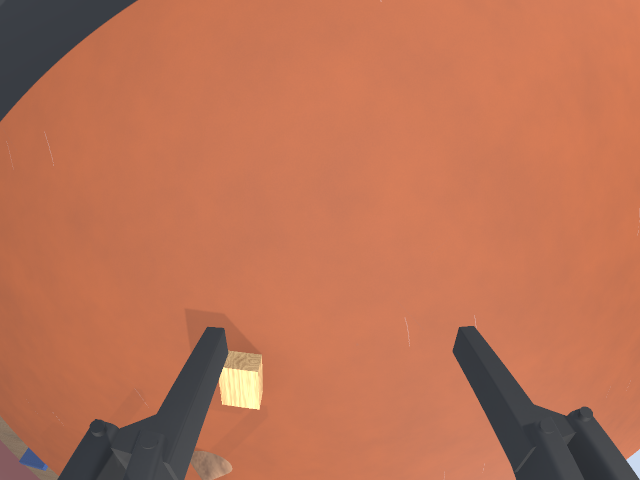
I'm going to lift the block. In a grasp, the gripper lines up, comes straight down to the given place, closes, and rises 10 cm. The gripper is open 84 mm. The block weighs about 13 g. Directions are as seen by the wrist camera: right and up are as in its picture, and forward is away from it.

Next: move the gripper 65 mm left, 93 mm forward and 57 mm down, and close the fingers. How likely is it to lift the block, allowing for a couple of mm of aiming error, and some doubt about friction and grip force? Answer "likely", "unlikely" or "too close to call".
too close to call
